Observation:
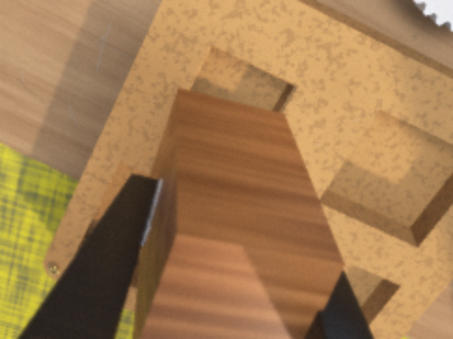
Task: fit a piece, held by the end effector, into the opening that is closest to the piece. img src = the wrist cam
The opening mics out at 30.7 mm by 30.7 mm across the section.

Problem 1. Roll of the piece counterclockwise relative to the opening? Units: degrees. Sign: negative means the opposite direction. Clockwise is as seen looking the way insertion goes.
8

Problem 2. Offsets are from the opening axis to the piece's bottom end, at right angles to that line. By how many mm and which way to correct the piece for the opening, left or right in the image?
3 mm right

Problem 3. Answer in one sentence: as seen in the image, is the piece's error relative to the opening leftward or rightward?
Its error is leftward.

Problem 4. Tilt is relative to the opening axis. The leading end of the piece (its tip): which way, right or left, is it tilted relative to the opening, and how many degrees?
Left, 10°

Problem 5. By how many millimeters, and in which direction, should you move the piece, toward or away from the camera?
2 mm away from the camera

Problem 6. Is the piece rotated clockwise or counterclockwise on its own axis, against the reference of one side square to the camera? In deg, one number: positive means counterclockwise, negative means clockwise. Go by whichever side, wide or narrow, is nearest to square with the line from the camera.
-24
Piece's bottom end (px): (215,148)
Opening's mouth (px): (233,104)
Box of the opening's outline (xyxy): [174, 47, 294, 156]
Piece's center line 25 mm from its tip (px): (222,206)
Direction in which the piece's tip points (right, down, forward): [-0.13, -0.35, 0.93]
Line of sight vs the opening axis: 27 degrees
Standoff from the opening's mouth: 32 mm
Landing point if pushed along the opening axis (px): (225,97)
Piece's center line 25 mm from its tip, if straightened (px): (204,206)
